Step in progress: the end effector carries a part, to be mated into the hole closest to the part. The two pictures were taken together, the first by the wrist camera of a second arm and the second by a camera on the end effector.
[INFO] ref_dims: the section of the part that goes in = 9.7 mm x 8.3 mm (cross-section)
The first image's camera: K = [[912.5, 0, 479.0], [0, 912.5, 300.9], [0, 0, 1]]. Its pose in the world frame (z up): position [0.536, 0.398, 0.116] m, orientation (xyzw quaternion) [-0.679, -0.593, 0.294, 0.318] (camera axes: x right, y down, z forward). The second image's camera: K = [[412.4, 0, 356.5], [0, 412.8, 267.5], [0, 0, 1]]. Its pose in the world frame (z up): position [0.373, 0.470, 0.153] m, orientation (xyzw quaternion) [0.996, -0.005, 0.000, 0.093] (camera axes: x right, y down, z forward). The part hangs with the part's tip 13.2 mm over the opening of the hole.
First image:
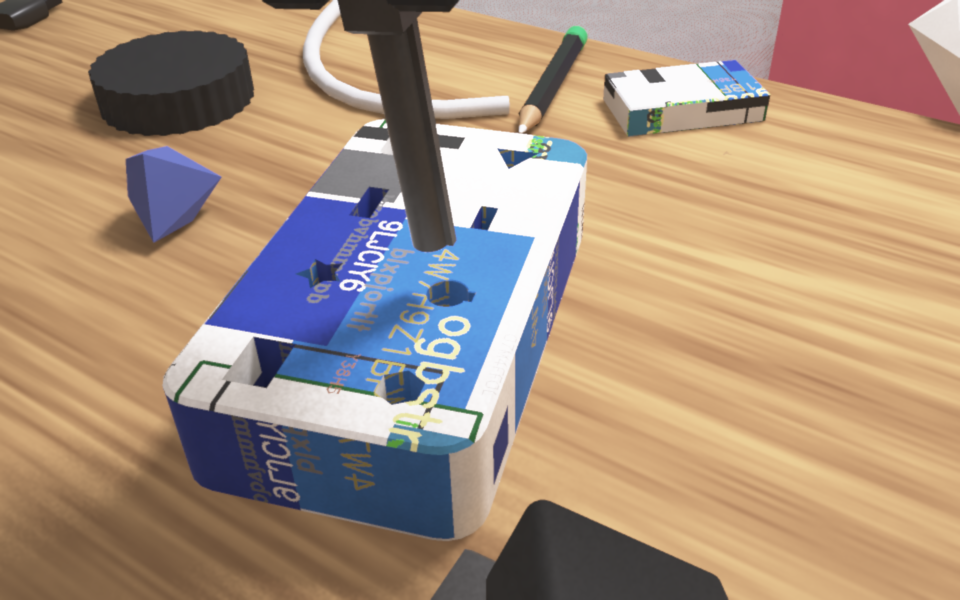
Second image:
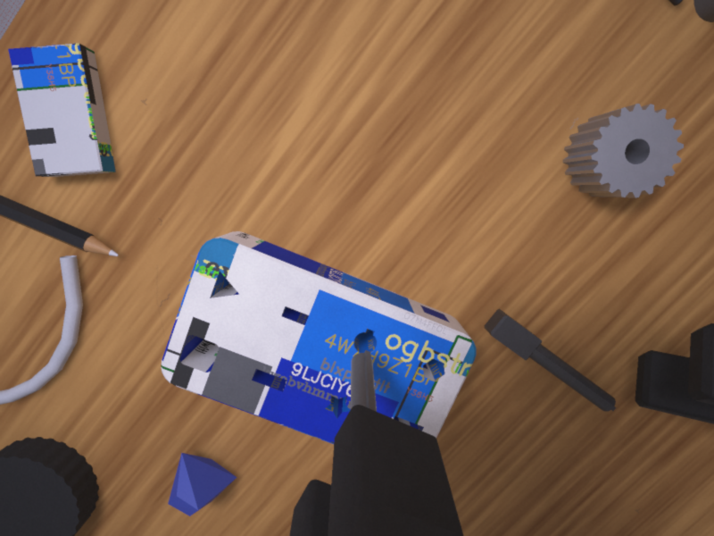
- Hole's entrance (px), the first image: x=447, y=292
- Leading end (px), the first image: x=431, y=241
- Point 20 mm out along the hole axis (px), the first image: x=443, y=217
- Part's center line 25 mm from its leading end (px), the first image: x=411, y=139
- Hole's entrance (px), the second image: x=365, y=343
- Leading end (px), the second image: x=361, y=362
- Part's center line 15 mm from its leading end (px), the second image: x=362, y=384
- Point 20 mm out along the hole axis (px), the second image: x=366, y=363
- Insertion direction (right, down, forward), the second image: [0.00, -0.19, 0.98]
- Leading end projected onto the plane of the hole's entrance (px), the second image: x=361, y=349
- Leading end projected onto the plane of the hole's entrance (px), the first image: x=434, y=289
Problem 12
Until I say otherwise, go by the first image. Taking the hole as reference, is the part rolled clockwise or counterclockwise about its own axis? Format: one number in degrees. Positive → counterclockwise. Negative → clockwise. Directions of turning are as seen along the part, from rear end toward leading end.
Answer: -4
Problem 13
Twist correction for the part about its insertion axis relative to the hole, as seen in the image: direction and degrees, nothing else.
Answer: counterclockwise 4°
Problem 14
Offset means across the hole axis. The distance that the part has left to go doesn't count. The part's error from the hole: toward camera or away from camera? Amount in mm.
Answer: Away from camera, 1.5 mm.
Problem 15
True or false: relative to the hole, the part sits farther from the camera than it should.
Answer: True
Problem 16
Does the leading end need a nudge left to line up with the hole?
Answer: No
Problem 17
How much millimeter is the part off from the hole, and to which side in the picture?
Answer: 2.7 mm to the left
